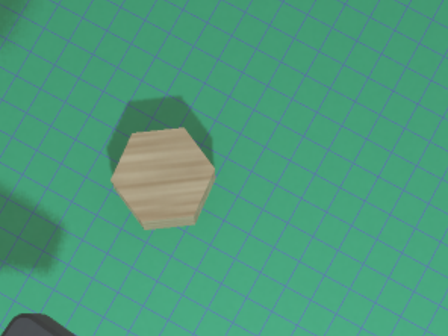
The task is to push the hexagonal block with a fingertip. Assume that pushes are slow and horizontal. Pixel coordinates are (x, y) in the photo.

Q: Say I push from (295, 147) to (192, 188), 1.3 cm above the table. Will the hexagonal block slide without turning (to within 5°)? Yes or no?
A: No
